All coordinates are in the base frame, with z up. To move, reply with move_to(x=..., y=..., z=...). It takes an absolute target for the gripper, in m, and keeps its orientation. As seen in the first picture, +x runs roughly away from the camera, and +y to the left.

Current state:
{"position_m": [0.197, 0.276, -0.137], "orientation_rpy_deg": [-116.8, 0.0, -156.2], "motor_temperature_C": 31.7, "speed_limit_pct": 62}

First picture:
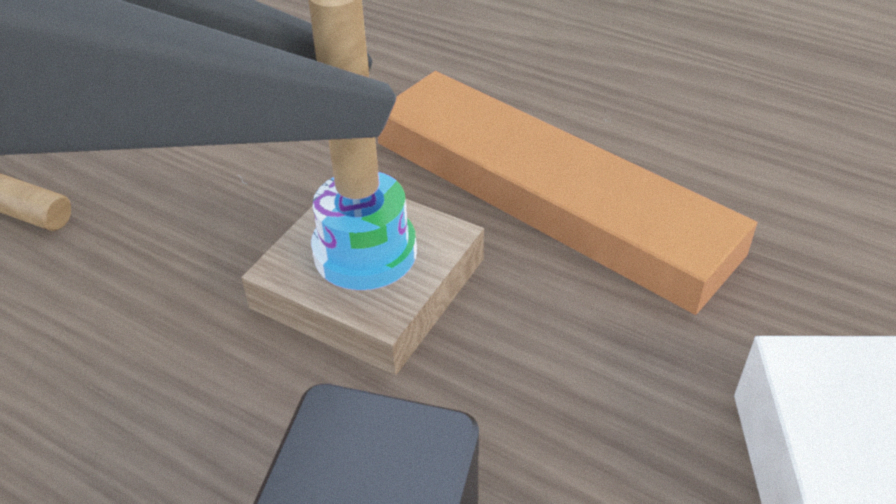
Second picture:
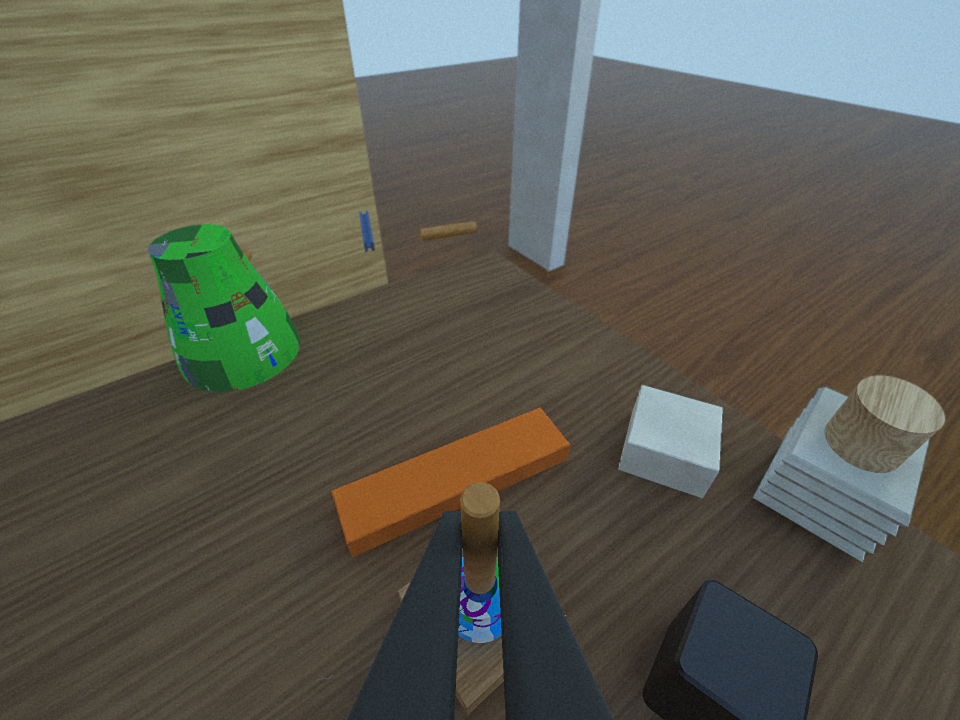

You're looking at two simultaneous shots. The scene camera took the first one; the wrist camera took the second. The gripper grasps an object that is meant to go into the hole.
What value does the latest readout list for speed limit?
62%
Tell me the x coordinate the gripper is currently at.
0.197 m
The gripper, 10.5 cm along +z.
move_to(x=0.197, y=0.276, z=-0.032)
